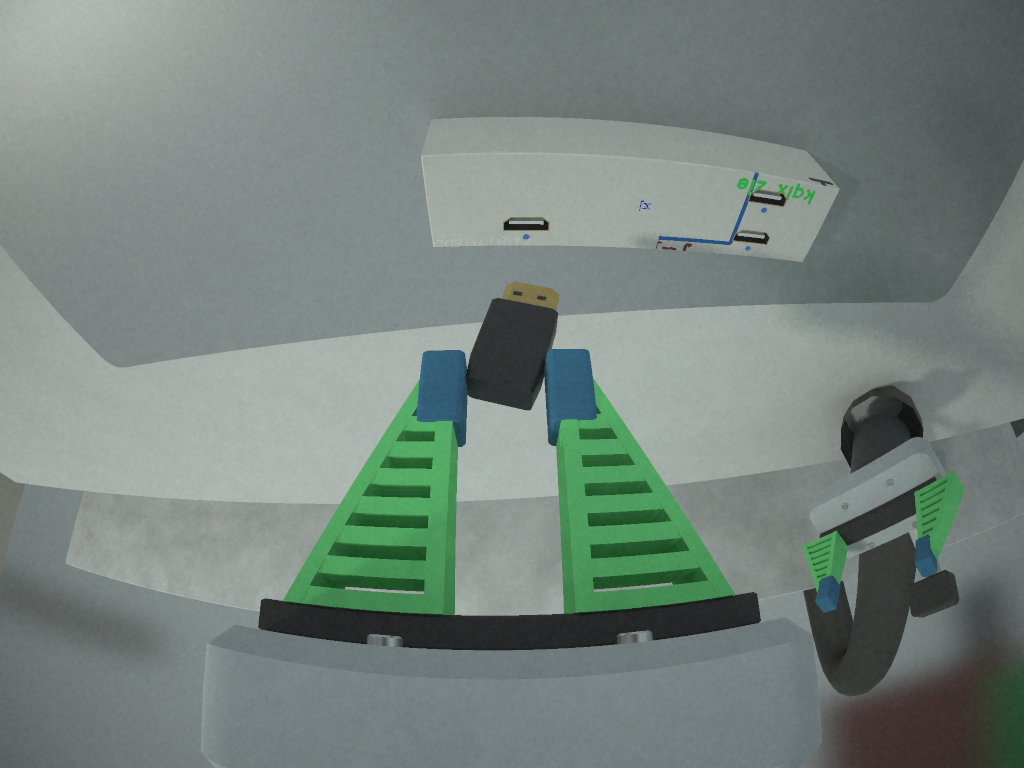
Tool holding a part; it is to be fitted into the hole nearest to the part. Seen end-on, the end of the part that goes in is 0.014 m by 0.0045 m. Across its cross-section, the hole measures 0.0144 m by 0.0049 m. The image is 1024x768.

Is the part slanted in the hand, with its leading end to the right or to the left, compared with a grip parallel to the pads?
Right

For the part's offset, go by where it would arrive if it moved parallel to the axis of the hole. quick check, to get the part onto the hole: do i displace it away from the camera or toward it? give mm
away from the camera, 6 mm

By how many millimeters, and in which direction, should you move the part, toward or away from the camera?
6 mm away from the camera

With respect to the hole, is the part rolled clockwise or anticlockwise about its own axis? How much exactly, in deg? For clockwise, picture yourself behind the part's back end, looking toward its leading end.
Anticlockwise, 0.1 degrees

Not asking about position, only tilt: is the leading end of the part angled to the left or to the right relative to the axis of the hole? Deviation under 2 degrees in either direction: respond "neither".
Right

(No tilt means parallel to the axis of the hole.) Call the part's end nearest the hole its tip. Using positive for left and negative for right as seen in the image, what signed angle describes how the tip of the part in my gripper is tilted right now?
-15.6°

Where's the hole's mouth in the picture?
x=526, y=223

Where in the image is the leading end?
x=533, y=290

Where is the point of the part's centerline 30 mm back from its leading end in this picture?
x=502, y=383

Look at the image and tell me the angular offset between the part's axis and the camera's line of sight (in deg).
46.3 degrees

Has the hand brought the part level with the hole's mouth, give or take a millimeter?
No

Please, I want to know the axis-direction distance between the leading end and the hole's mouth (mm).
37 mm

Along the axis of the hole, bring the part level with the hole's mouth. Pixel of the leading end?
x=527, y=209

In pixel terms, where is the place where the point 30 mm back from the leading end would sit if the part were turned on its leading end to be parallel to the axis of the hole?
x=538, y=386

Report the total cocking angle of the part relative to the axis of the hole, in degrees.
15.6 degrees
